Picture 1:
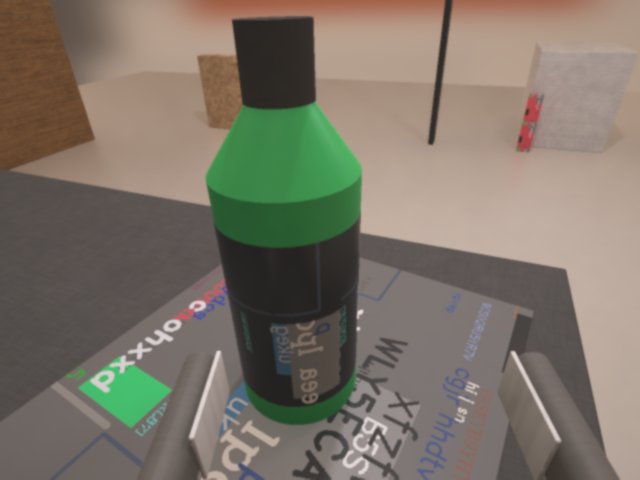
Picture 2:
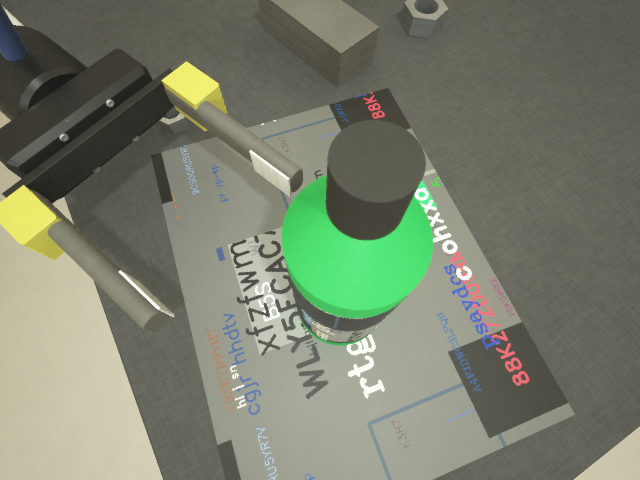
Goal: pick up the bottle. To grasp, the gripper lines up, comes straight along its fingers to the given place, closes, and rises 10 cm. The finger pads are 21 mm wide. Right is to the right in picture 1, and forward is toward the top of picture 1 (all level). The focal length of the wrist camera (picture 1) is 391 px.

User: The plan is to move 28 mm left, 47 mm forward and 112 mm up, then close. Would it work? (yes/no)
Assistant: no

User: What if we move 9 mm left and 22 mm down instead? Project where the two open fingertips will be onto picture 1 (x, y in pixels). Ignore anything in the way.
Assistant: [210, 410] and [466, 412]

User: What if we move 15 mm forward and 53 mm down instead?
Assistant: [249, 423] and [464, 425]

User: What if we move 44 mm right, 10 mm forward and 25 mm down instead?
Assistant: [345, 391] and [589, 392]

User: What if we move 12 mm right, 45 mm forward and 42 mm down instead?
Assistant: [279, 354] and [473, 354]
